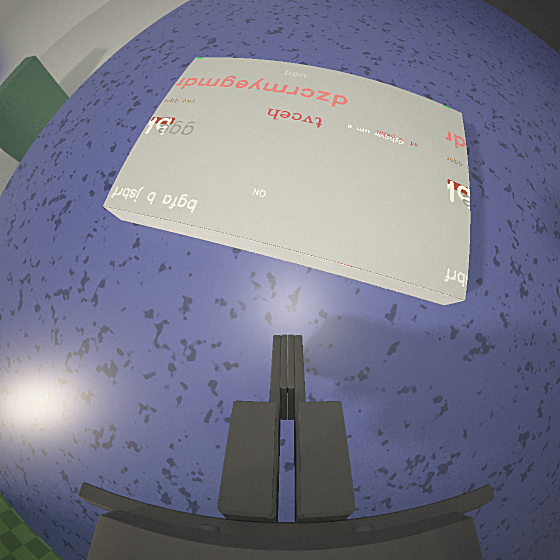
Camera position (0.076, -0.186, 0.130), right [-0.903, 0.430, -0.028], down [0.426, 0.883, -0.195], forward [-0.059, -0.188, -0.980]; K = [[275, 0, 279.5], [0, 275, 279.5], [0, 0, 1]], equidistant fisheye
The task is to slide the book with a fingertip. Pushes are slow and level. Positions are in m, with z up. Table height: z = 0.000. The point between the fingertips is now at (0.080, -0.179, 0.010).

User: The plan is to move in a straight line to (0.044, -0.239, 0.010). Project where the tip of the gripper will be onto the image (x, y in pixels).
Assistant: (300, 202)

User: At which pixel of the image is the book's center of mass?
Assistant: (304, 145)

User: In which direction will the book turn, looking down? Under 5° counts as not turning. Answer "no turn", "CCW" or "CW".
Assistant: no turn
